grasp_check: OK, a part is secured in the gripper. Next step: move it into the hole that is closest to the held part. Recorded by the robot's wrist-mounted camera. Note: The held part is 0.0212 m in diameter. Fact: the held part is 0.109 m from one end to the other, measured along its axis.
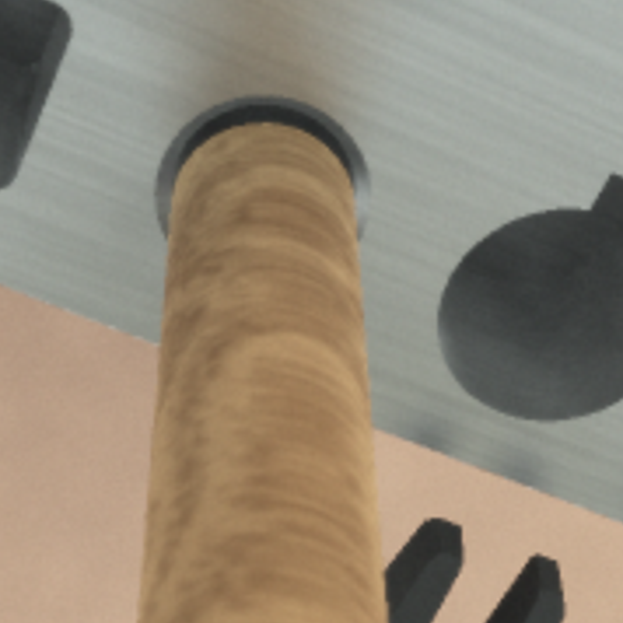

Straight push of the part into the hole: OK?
Yes. It's lined up and straight, so push it straight in.
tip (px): [263, 209]
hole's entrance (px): [263, 198]
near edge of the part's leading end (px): [263, 123]
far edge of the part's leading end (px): [262, 291]
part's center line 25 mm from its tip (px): [262, 318]
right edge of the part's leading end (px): [354, 209]
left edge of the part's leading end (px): [171, 209]
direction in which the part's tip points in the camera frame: [0.00, -0.63, 0.77]
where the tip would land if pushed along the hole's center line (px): [263, 198]
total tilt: 0°
